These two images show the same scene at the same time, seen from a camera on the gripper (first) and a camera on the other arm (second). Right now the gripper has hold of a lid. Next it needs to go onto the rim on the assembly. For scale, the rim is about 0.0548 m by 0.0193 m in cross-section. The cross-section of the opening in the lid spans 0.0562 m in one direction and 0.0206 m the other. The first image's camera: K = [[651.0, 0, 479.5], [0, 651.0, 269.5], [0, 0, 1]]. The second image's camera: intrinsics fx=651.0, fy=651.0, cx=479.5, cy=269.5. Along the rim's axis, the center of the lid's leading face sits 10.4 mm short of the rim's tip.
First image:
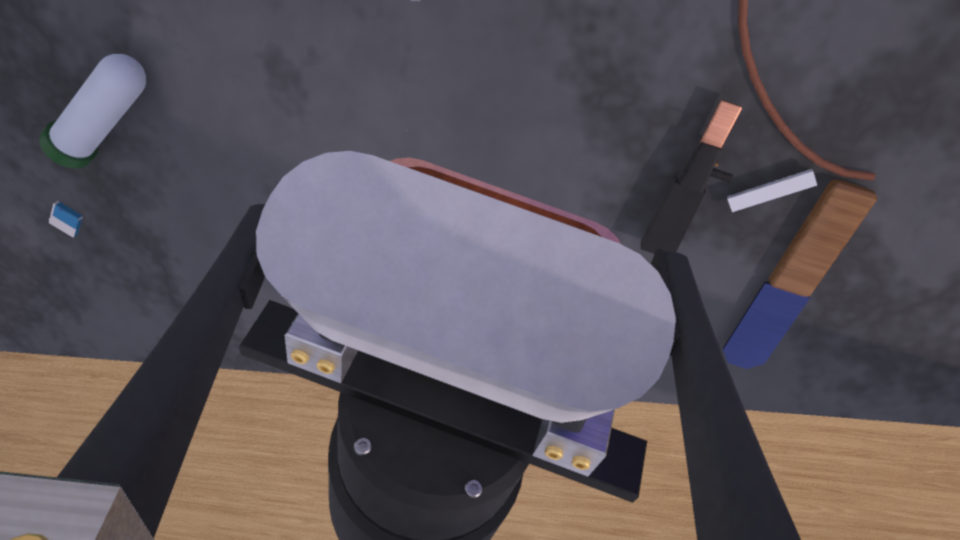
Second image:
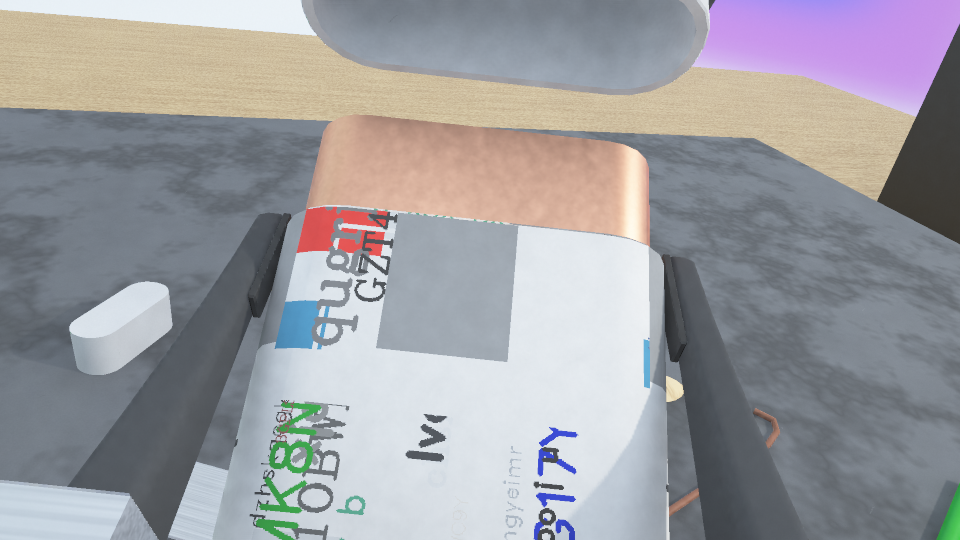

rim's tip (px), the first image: (492, 232)
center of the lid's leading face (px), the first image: (461, 313)
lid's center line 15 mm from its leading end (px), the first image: (463, 291)
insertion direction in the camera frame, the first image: [-0.05, 0.29, 0.96]
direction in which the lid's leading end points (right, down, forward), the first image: [-0.05, 0.29, 0.96]
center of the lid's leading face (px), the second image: (502, 29)
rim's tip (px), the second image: (485, 161)
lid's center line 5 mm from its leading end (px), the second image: (505, 4)
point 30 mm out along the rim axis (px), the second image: (499, 27)
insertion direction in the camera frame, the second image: [-0.09, 0.91, -0.40]
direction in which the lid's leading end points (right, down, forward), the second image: [-0.09, 0.91, -0.40]
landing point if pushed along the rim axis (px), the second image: (496, 85)
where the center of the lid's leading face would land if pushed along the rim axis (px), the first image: (459, 325)

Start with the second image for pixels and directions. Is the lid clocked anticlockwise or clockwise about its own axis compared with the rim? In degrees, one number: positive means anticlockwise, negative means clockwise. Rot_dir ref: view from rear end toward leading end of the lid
0.0

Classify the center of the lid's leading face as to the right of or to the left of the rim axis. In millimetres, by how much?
0.5 mm right

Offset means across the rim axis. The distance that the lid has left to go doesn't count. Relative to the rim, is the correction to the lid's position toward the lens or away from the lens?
Away from the lens

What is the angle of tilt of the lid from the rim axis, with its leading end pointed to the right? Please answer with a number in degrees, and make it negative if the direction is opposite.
0.0

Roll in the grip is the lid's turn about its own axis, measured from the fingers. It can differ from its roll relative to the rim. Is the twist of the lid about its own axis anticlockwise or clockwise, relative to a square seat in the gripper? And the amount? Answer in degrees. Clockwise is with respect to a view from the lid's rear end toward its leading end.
14.0° clockwise
